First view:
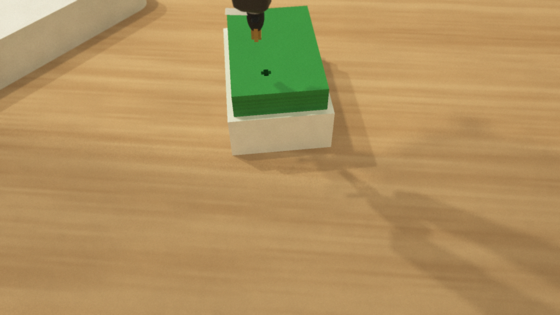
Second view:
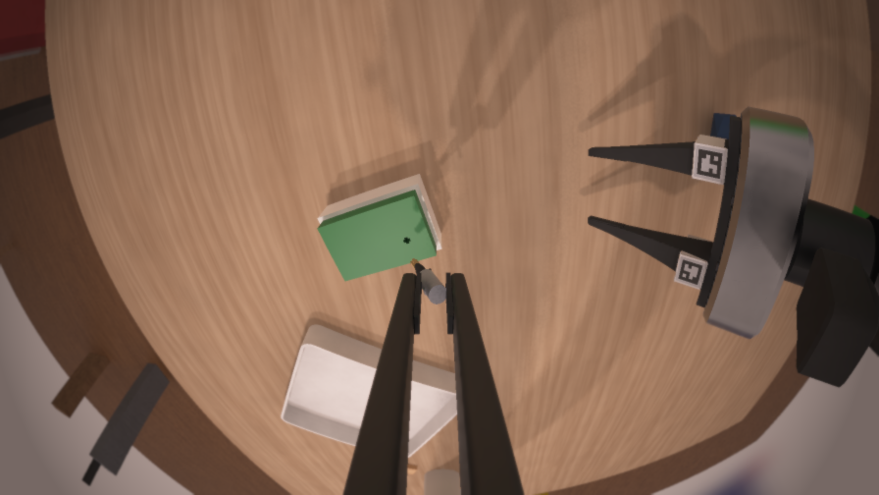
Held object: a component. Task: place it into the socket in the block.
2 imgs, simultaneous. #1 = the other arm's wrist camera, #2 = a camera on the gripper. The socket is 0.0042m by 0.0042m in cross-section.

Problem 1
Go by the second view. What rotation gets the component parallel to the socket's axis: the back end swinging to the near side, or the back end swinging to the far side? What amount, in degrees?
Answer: 10° to the far side

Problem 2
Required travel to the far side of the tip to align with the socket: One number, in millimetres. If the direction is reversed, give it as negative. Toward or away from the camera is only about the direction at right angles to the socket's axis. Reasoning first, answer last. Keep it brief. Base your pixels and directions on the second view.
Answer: The second view: tip at (413, 261), socket at (406, 240)
The first view: tip at (256, 38), socket at (266, 72)
Let g be the gap along the axis, d the offset away from the second view's camera, and s the offset to the right in the second view
s ≈ 5.2 mm
In the second view it looks 10.2 mm out along the axis: 0.47 g + 0.88 d - 0.03 s = 10.2
In the first view it looks 12.9 mm out along the axis: 0.77 g + 0.26 d - 0.58 s = 12.9
Solving: g = 20.4 mm, d = 0.9 mm
Answer: -0.9

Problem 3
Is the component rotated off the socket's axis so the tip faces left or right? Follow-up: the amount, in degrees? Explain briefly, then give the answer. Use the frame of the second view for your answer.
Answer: Tip at (413, 261)
30 mm back along its center line: (433, 287)
If it were straight, that would be at (409, 296)
The difference has a component of 21.8 px right
At about 2.25 px/mm, that's 21.8 / 2.25 = 9.7 mm
Its back end leans asin(9.7 / 30) = 19° that way, so its tip points left
Answer: 19° left
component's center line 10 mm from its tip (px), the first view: (255, 21)
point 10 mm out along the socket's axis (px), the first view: (265, 52)
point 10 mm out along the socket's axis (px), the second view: (405, 249)
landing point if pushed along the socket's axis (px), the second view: (415, 243)
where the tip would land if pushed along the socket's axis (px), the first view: (258, 79)

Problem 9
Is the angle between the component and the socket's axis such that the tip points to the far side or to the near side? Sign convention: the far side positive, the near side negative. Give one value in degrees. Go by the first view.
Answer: 21

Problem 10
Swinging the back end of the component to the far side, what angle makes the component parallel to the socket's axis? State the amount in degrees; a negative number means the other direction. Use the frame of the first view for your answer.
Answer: 21

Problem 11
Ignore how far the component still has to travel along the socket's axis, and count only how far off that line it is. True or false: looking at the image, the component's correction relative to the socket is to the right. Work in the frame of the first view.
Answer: True

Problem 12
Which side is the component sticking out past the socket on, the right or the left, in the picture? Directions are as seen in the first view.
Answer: left
